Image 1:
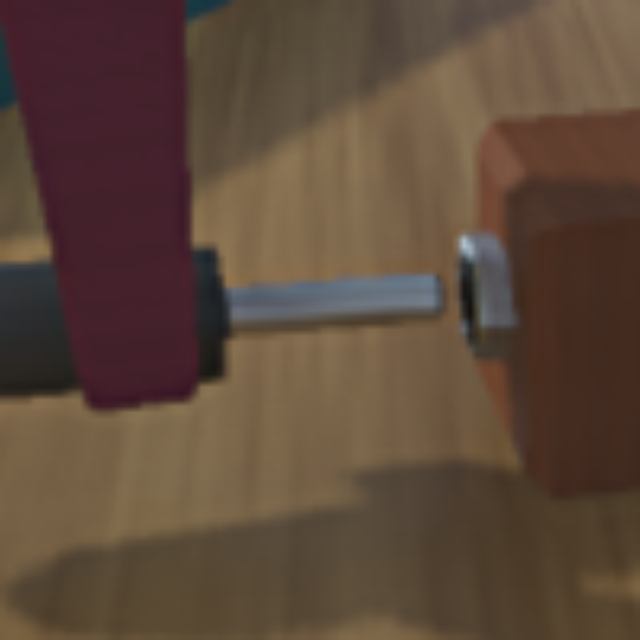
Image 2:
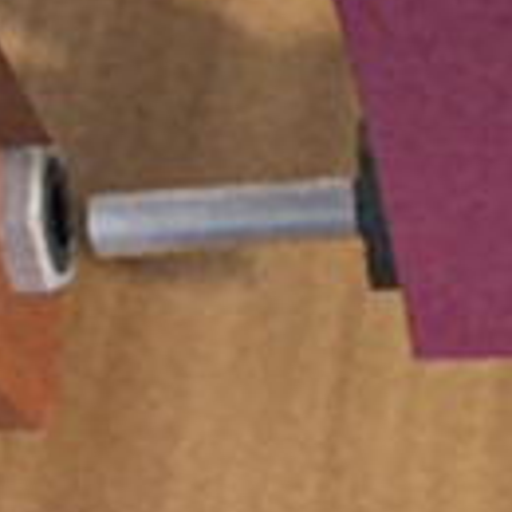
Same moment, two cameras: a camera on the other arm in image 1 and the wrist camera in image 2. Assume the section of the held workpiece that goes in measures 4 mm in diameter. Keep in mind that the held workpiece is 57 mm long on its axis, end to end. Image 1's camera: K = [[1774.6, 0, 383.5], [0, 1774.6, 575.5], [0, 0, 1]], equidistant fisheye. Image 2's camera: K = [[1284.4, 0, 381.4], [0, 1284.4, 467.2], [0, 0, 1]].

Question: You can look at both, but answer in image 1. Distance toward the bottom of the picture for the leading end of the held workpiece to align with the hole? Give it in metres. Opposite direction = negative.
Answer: 0.0003
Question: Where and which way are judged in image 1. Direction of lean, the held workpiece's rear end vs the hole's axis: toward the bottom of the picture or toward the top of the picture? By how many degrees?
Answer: 2° up
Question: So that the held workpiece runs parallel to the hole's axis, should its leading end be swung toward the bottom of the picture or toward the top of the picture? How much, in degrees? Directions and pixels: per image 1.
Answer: 2° up
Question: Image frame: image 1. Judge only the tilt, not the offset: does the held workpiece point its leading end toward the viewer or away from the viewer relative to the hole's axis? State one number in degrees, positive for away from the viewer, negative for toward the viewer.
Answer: 2
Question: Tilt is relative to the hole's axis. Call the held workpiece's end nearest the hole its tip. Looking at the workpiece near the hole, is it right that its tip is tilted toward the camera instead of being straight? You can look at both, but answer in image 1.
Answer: No
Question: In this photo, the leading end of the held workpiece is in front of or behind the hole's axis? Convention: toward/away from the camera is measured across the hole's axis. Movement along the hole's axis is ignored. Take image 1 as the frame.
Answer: behind
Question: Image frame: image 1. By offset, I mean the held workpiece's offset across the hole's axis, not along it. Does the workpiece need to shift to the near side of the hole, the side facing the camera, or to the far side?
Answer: near
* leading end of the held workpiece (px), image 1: [441, 297]
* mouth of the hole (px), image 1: [467, 299]
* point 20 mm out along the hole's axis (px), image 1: [220, 326]
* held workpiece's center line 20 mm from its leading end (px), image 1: [194, 315]
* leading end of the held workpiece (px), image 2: [88, 227]
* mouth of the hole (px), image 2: [57, 216]
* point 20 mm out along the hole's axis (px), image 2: [367, 206]
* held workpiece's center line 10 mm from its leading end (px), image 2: [241, 216]
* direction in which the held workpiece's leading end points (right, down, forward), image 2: [-1.00, 0.06, 0.07]
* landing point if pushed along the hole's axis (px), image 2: [57, 228]
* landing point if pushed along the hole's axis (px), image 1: [465, 295]
